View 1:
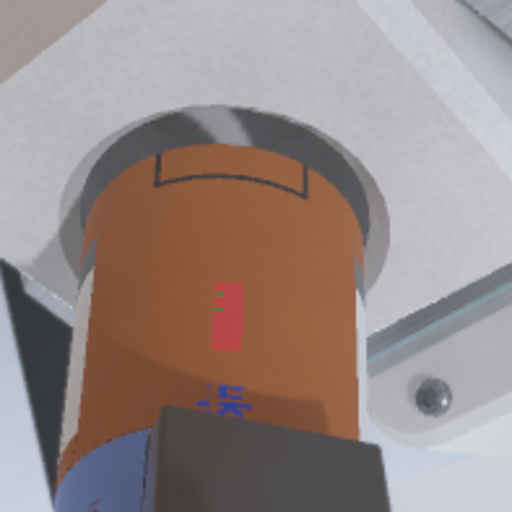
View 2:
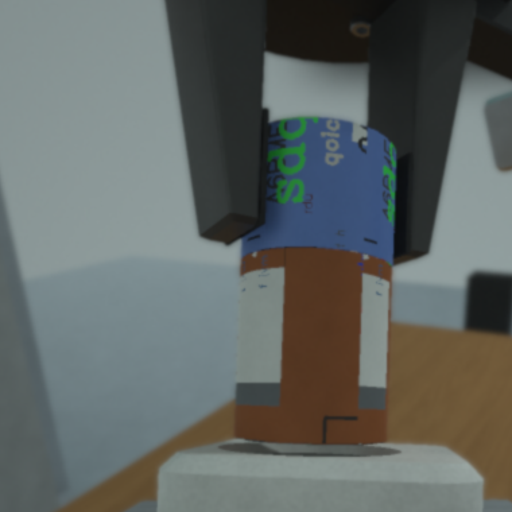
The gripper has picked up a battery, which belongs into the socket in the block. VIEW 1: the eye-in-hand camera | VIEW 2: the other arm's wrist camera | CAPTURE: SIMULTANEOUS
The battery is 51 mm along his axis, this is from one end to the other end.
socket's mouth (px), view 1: (224, 239)
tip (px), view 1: (224, 250)
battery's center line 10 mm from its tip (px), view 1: (221, 333)
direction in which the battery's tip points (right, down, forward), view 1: [0.01, -0.86, 0.51]
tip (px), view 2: (311, 440)
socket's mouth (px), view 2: (310, 448)
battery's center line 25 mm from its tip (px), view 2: (316, 294)
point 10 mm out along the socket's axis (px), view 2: (312, 390)
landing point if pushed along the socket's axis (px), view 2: (310, 448)
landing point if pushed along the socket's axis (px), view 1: (224, 239)
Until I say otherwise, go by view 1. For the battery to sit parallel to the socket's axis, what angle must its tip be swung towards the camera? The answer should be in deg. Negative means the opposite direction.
0.0
